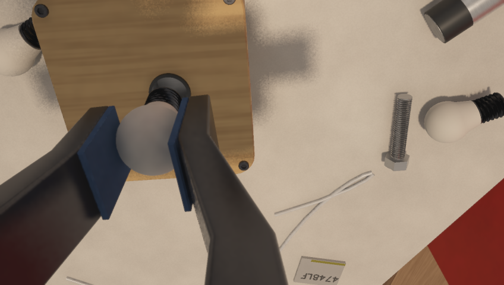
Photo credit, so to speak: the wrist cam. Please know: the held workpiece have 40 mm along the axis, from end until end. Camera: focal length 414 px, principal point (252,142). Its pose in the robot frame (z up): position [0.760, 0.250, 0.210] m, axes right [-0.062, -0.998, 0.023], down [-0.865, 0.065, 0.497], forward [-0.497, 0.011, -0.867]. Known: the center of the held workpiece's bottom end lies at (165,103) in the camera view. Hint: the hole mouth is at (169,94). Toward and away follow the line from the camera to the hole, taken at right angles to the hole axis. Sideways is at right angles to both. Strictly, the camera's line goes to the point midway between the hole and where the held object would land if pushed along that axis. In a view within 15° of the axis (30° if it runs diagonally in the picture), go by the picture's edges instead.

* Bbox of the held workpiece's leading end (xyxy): [147, 86, 182, 118]
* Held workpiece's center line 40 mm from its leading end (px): (147,158)
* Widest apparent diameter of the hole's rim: 36 px
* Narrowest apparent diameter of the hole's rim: 32 px
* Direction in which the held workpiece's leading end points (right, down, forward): [-0.05, -0.49, 0.87]
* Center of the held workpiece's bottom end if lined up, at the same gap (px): (162,113)
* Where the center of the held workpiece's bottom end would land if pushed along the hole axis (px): (172,84)

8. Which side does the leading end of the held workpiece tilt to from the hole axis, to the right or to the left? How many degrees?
Left, 1 deg

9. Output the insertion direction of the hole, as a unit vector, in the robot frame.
[0.00, 0.00, -1.00]

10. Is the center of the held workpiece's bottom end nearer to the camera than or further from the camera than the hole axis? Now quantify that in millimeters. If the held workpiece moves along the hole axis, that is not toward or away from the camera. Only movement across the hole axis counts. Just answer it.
Nearer, 5 mm

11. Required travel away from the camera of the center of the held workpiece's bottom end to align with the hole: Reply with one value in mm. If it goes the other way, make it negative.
5

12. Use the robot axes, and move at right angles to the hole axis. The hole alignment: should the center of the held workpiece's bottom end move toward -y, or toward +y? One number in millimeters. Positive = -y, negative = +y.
-2

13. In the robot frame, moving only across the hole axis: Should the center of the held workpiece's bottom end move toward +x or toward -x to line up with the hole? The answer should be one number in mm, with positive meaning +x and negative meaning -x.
-4

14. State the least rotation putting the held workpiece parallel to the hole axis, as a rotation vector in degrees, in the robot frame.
[-2, 0, 0]

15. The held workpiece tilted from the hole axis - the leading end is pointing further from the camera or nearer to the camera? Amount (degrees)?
Further, 1 deg
